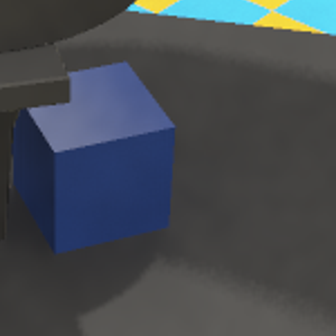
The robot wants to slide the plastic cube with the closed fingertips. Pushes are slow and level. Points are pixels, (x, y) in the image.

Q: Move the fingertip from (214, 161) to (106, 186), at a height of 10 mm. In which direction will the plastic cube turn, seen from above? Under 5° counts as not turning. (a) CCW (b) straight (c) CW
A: c

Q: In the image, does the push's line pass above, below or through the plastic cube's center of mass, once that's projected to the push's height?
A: Below it
